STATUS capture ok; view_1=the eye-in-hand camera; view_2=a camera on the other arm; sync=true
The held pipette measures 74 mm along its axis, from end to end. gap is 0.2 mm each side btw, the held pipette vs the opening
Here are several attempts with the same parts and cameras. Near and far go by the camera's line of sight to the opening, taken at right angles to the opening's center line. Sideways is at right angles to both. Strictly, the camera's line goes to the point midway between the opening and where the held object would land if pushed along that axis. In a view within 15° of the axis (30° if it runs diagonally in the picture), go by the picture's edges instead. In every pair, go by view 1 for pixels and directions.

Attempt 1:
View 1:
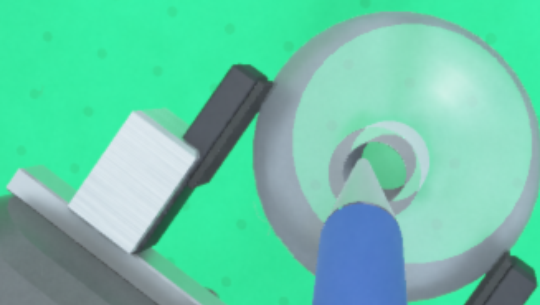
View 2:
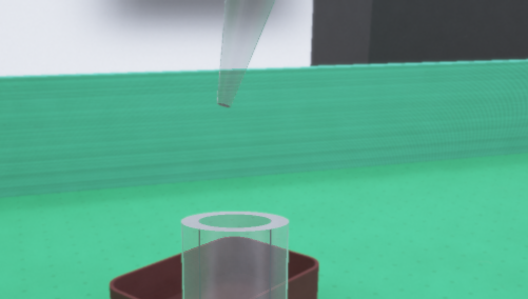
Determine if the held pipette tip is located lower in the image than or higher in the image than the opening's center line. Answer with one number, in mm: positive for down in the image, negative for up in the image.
-2.9
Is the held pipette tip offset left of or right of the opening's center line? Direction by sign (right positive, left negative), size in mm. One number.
0.0
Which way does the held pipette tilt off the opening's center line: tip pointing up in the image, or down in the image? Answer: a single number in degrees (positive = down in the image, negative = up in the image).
-16
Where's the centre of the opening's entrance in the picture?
(374, 173)
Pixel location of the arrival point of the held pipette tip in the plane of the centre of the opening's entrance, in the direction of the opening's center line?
(374, 156)

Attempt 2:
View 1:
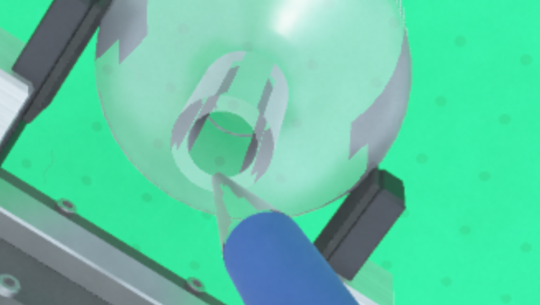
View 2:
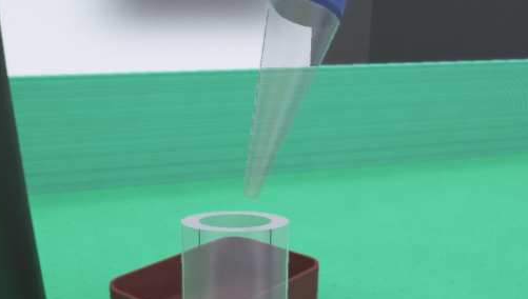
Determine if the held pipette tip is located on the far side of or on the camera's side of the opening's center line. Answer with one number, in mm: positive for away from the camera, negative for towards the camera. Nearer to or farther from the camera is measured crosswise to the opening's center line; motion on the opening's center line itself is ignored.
3.9
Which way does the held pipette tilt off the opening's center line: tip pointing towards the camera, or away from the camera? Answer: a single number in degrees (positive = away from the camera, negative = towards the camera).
10
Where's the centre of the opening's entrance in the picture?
(222, 144)
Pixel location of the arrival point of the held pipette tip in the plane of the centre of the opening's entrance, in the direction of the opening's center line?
(221, 169)

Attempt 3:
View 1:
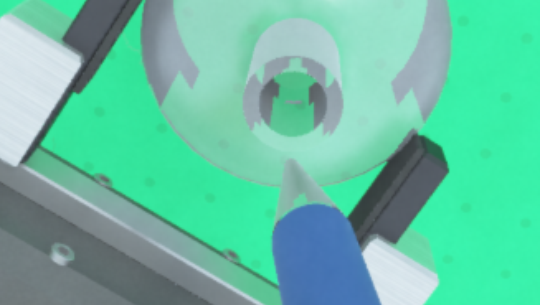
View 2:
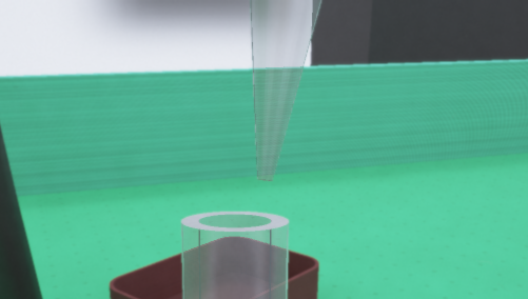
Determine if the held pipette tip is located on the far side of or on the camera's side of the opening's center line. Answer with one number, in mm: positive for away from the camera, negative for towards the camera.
7.8
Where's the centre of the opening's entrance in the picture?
(292, 104)
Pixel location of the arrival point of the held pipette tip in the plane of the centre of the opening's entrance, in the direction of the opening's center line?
(292, 149)

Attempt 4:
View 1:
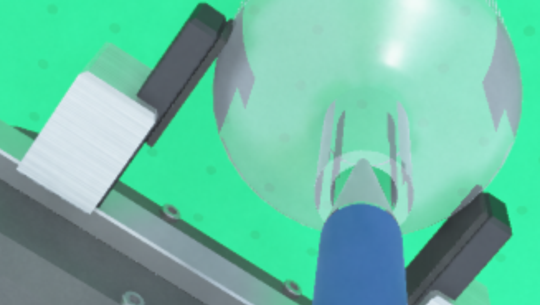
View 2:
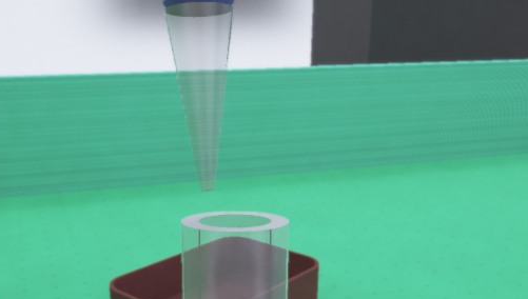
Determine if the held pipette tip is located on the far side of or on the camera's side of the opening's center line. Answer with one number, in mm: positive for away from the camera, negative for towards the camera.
-7.4
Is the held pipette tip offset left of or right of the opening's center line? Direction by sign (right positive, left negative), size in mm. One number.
-0.3
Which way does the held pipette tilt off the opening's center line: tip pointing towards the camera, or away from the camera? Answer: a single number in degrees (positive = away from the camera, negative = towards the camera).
5
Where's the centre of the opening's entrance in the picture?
(363, 195)
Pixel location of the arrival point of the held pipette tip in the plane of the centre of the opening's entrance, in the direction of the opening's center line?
(363, 154)

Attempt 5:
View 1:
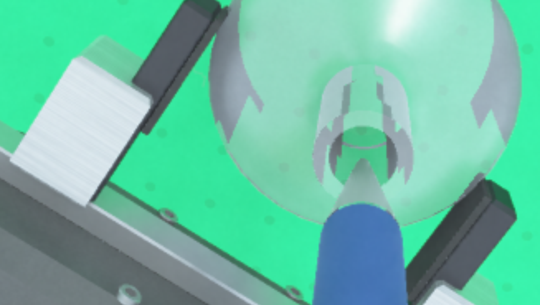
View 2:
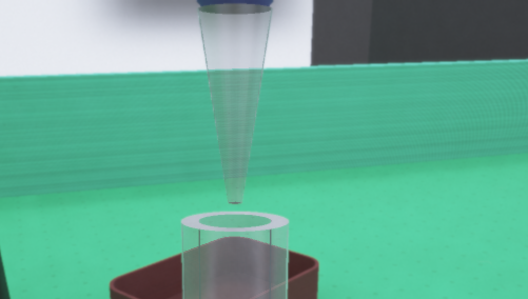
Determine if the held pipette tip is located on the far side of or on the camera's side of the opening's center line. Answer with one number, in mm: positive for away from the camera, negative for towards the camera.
0.0
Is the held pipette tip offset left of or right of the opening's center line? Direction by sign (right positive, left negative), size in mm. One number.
0.0
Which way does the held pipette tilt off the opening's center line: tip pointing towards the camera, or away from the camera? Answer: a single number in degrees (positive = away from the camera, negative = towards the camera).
0
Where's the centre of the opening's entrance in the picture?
(363, 158)
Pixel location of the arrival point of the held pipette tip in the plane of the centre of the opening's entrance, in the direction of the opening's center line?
(363, 158)

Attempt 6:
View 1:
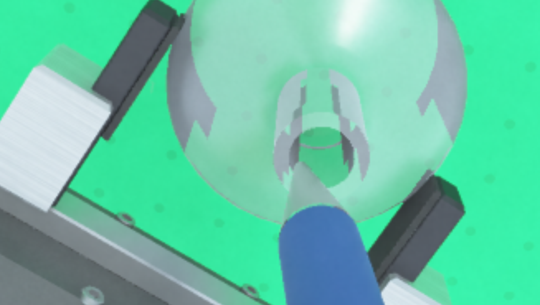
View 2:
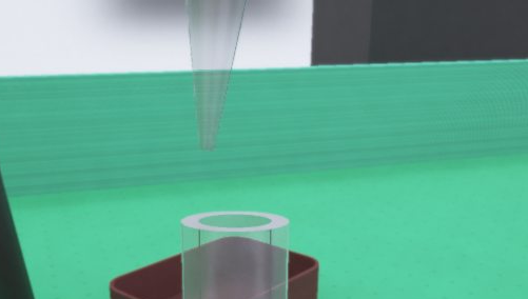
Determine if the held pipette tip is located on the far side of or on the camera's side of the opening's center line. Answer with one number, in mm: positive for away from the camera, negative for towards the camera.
-2.3
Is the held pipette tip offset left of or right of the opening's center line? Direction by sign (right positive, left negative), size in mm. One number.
-3.4
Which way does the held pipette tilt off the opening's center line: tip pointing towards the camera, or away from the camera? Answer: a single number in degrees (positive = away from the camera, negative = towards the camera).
0
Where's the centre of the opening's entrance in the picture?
(321, 157)
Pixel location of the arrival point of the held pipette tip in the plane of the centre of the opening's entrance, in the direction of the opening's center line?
(300, 145)
